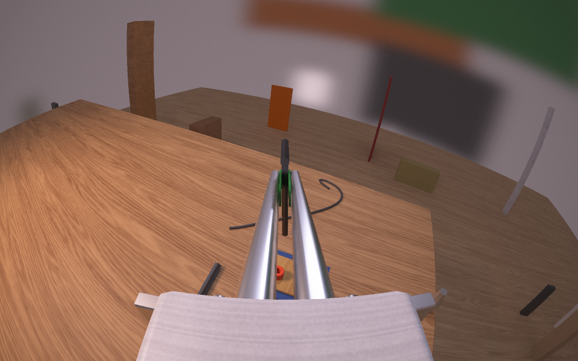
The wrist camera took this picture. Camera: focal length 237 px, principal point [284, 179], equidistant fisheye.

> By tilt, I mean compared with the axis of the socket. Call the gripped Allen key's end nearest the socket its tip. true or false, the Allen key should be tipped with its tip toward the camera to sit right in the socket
false

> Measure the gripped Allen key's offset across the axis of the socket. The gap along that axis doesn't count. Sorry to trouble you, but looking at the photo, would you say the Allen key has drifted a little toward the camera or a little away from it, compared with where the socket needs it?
away

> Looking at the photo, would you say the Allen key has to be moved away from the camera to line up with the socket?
No

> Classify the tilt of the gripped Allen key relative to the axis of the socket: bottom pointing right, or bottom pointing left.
Right

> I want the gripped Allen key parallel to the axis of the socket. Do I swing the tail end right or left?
Right

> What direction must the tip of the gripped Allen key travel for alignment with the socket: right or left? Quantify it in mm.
Left, 1.0 mm

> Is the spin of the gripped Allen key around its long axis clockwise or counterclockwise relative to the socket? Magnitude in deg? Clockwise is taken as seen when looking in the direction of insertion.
Can't tell exactly from this view: somewhere between 23.0° clockwise and 29.0° counterclockwise. I'd look again from closer, or from another side.
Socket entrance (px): [277, 270]
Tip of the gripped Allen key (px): [284, 234]
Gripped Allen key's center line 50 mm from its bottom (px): [284, 173]
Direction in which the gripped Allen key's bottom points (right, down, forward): [0.00, 0.87, 0.49]
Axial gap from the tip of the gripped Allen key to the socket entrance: 41.2 mm
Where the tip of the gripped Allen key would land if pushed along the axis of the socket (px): [279, 267]
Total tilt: 7.0°
